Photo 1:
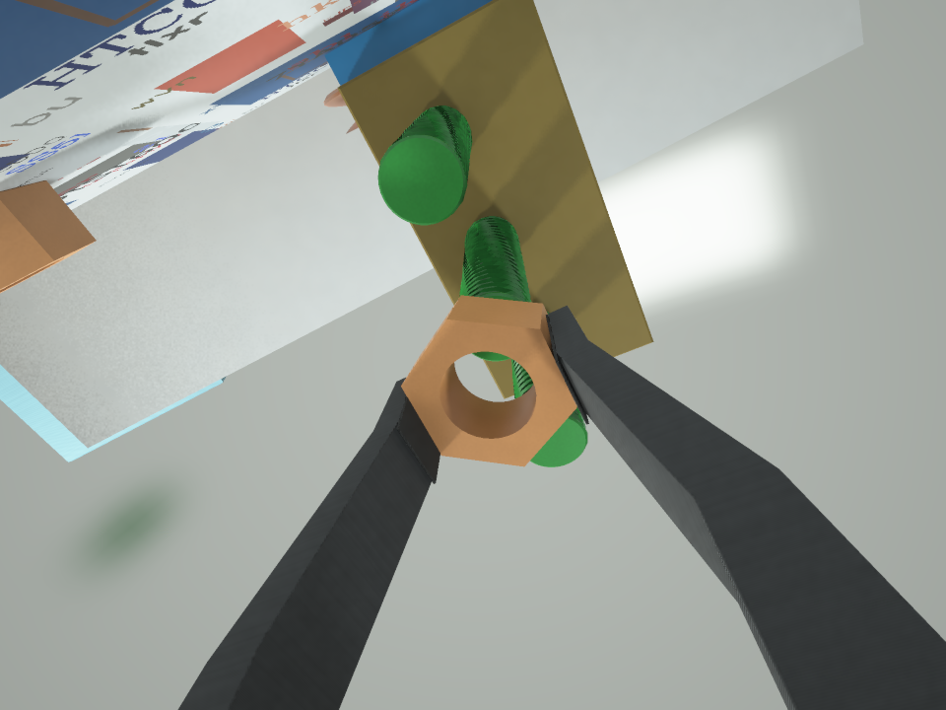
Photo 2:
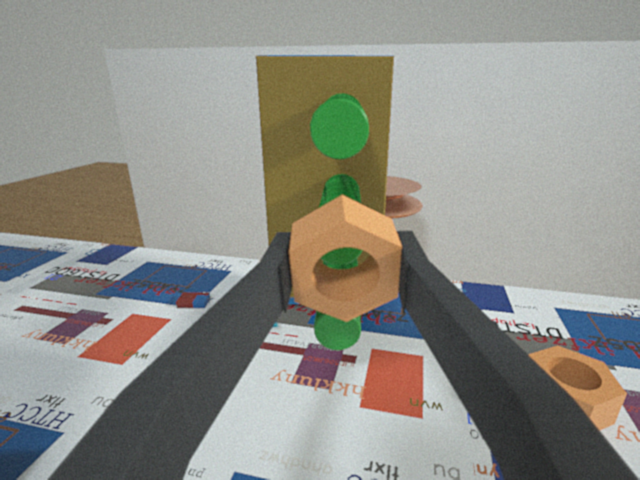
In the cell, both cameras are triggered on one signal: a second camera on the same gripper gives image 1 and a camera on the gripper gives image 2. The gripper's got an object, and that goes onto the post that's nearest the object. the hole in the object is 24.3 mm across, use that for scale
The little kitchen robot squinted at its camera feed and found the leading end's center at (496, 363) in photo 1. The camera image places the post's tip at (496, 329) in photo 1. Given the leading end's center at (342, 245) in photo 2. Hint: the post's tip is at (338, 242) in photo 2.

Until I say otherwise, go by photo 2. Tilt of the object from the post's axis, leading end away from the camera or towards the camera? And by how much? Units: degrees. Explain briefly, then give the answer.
If it were straight, the object would be seen about 23° from end-on
It's seen about 32° from end-on
Its tail end leans 32 - 23 = 9° away from the camera, so its leading end points towards the camera
=> Towards, 9°
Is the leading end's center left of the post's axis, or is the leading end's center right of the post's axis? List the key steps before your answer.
Leading end at (342, 245), post at (338, 242)
Gap along the axis ≈ 12.9 mm
Pushed straight on, it lands at (343, 233)
Its miss has a component of 4.3 px right
Scale that way ≈ 2.29 px/mm
Offset = 4.3 / 2.29 = 1.9 mm
=> Right
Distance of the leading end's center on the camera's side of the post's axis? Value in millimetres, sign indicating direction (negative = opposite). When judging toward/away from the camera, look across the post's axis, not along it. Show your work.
Photo 2: leading end at (342, 245), post at (338, 242)
Photo 1: leading end at (496, 363), post at (496, 329)
Let g be the gap along the axis, d the offset away from photo 2's camera, and s the offset to the right in photo 2
s ≈ 1.9 mm
In photo 2 it looks 1.1 mm out along the axis: 0.39 g + 0.92 d - 0.01 s = 1.1
In photo 1 it looks 9.8 mm out along the axis: 0.45 g - 0.84 d + 0.31 s = 9.8
Solving: g = 12.7 mm, d = -4.2 mm
=> 4.2
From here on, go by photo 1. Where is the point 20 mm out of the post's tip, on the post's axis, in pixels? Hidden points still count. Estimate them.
(497, 362)
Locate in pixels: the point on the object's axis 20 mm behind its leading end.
(487, 395)
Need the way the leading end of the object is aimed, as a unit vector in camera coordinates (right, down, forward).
[0.14, -0.39, 0.91]
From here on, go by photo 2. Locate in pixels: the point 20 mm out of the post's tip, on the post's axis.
(337, 261)
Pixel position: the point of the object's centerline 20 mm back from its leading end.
(346, 274)
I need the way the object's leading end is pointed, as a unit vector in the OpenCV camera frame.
[-0.04, -0.52, 0.85]
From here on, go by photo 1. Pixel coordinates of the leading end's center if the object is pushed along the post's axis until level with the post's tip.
(495, 342)
